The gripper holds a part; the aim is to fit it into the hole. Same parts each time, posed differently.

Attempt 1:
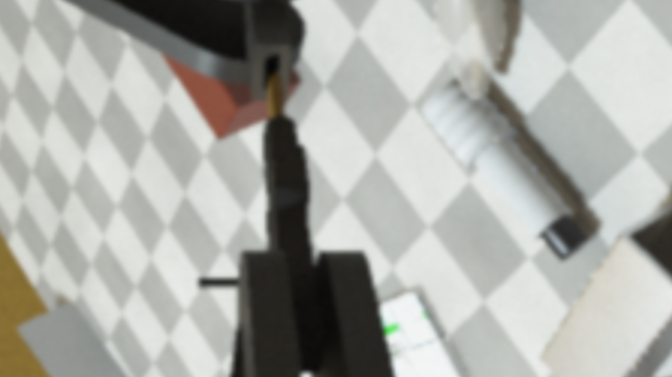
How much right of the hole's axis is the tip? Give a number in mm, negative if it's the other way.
0

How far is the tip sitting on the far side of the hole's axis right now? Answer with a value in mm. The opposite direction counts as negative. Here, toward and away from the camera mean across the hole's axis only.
0
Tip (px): (273, 90)
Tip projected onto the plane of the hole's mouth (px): (271, 73)

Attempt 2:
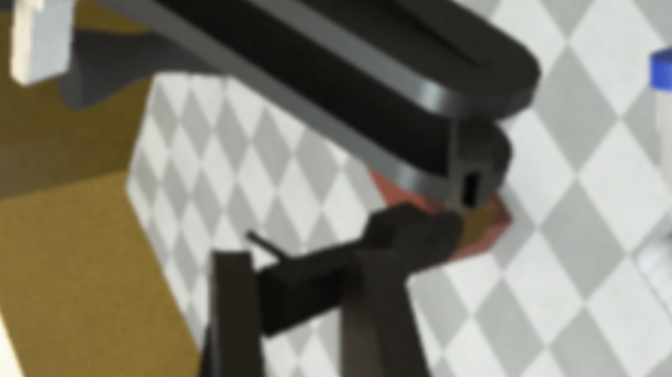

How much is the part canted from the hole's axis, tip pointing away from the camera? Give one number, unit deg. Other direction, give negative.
20

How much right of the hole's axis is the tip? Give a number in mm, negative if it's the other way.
2

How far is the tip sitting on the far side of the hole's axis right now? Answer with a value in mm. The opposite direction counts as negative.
3
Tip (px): (486, 220)
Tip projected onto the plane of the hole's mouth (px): (486, 207)

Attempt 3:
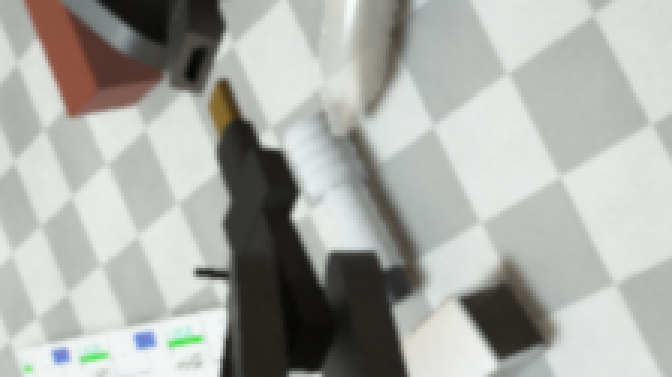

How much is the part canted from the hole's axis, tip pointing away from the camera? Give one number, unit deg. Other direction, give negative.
0

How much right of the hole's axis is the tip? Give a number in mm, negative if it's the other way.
3

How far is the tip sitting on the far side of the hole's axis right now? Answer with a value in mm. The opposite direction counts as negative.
3
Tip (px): (216, 94)
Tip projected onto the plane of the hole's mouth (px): (215, 79)

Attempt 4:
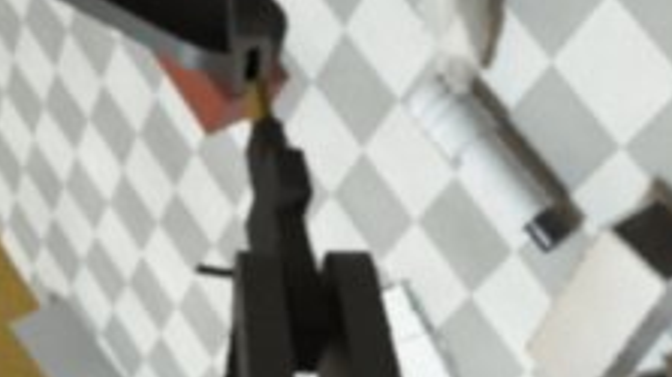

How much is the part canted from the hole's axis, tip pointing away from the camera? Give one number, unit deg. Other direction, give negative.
0

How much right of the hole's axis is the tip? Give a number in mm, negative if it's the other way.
0

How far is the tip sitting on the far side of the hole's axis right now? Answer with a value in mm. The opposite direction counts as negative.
0
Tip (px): (255, 92)
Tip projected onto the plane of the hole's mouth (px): (251, 64)

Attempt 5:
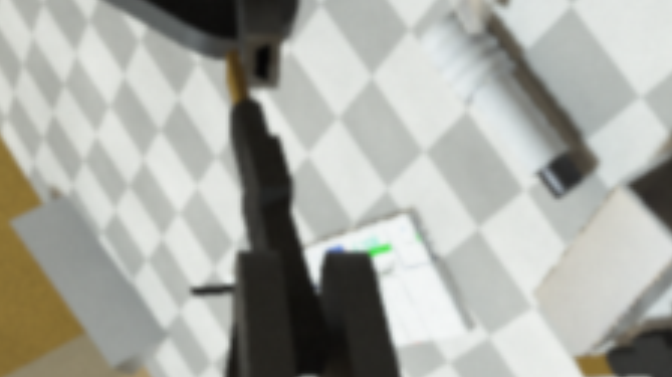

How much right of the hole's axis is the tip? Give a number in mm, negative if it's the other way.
-5
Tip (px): (231, 64)
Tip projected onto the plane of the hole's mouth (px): (231, 63)

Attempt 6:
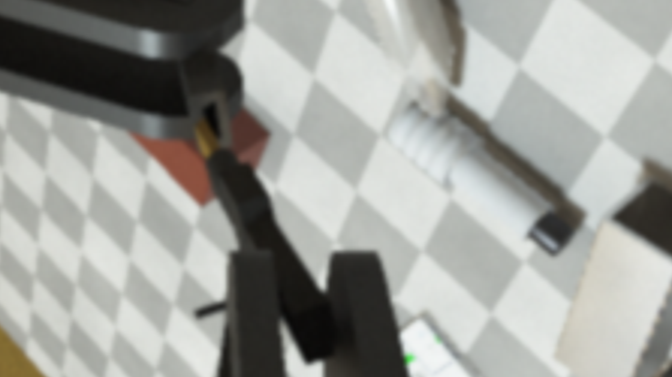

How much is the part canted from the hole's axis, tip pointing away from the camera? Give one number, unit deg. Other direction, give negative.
4

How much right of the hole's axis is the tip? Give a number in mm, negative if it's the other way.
-2
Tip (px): (202, 136)
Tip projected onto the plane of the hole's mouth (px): (199, 123)

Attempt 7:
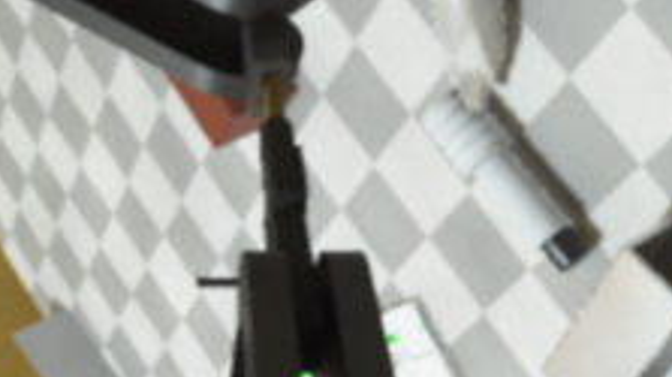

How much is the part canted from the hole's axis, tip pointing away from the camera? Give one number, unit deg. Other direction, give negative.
0

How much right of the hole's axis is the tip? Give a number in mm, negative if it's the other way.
0

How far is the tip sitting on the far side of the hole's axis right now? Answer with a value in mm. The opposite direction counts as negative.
0
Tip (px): (269, 90)
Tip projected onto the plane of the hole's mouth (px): (269, 90)

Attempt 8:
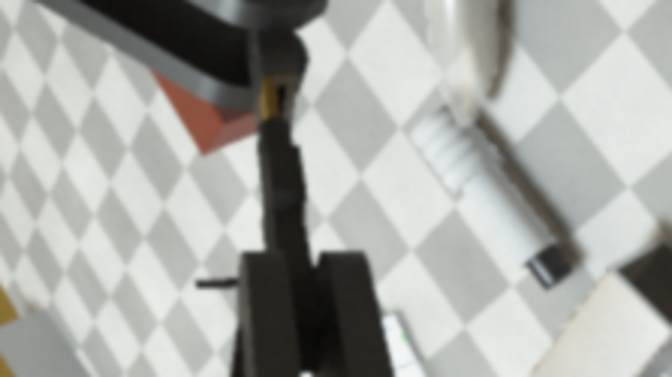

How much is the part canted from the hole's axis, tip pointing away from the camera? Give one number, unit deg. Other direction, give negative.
0

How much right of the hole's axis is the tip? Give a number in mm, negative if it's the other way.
-1

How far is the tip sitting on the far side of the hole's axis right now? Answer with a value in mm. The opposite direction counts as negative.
-3
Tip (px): (266, 91)
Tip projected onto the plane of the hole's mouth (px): (266, 90)
